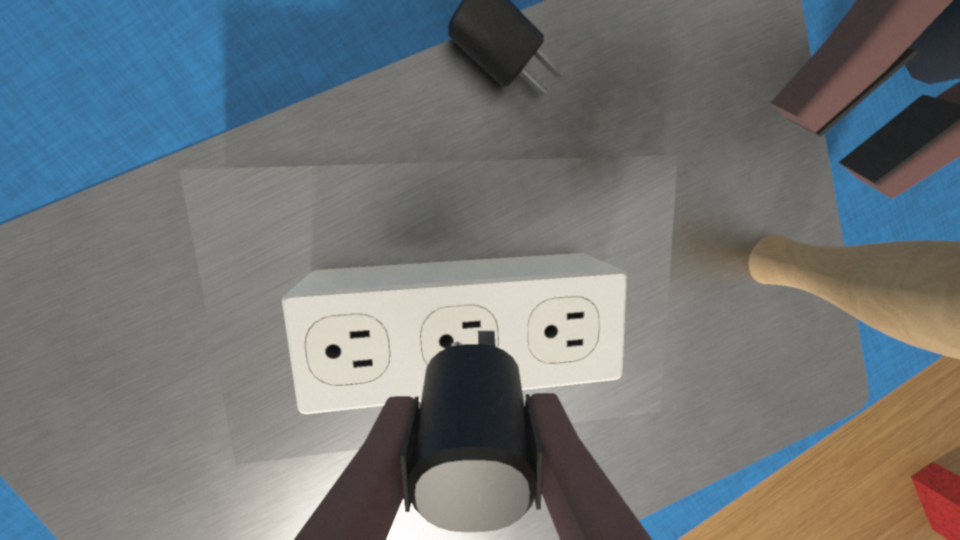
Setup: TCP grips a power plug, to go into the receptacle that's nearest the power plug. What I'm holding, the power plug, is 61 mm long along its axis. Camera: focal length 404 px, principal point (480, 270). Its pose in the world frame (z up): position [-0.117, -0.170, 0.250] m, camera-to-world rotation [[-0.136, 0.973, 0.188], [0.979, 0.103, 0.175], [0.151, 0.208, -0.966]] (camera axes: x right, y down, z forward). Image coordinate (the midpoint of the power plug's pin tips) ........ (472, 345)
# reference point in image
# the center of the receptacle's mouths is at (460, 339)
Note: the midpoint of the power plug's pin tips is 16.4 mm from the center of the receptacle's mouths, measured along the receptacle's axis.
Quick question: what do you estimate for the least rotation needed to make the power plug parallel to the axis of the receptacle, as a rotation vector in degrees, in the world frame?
[-6, -16, 0]

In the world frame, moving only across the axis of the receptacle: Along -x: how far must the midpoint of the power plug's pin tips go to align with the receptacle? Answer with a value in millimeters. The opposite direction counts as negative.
-4.5

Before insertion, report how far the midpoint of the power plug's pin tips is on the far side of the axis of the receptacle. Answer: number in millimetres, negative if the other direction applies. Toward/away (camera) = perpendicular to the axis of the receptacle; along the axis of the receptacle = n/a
-3.1

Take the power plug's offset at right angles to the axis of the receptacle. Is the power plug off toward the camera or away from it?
toward

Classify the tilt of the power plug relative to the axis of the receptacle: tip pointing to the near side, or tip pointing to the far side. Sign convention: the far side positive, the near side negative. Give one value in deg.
-12

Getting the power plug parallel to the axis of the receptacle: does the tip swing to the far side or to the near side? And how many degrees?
far side, 12 deg

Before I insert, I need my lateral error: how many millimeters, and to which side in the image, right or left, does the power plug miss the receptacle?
4.1 mm, right

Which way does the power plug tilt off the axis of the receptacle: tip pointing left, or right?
right

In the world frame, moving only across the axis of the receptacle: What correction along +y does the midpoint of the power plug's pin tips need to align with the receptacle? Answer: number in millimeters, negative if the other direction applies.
-2.6

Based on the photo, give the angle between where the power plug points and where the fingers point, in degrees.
11 deg

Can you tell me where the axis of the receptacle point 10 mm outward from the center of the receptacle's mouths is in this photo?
(462, 349)

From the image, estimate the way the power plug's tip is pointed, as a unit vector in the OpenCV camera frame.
[-0.01, -0.45, 0.89]

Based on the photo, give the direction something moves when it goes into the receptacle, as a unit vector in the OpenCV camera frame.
[-0.15, -0.21, 0.97]

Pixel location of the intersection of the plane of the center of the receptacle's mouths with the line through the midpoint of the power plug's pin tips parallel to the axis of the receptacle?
(467, 330)
